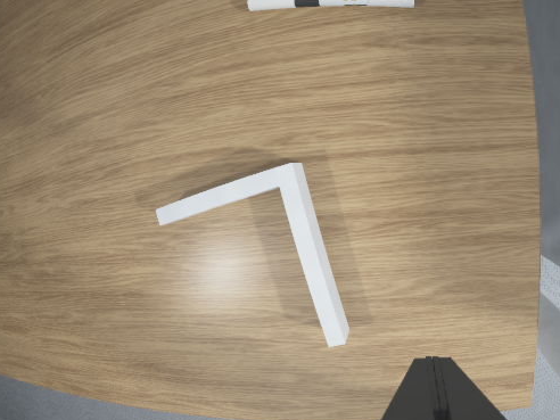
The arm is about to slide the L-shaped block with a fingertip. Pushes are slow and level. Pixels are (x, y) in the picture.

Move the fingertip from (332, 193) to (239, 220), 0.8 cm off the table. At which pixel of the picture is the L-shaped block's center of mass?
(270, 228)

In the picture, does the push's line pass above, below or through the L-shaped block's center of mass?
Above it

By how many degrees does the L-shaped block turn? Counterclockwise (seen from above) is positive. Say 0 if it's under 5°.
27
